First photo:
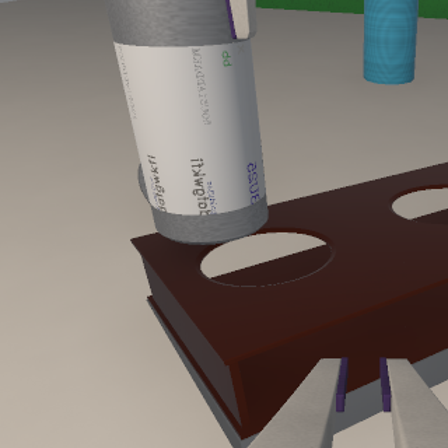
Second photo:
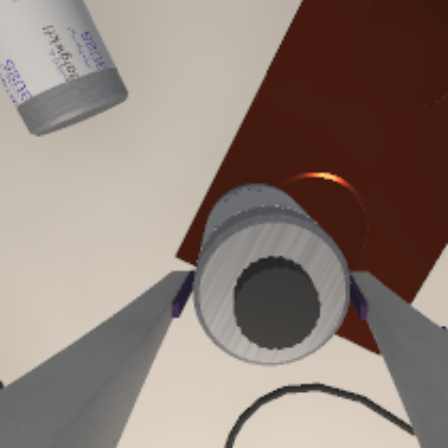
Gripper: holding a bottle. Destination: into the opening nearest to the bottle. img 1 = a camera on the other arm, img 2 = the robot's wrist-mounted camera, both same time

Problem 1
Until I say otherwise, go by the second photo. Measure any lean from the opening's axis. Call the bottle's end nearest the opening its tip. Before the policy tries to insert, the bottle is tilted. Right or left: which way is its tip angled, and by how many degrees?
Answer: Left, 3 degrees

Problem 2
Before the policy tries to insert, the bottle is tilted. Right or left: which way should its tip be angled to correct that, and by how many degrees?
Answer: Right, 3 degrees

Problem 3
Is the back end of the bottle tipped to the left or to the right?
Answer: right

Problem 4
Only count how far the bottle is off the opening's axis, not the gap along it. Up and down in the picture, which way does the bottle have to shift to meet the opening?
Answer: Down

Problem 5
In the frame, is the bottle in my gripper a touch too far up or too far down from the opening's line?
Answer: up

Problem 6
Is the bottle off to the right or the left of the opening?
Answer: It's off to the left.

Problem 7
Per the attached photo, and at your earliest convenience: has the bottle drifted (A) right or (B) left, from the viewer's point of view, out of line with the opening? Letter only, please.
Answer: B
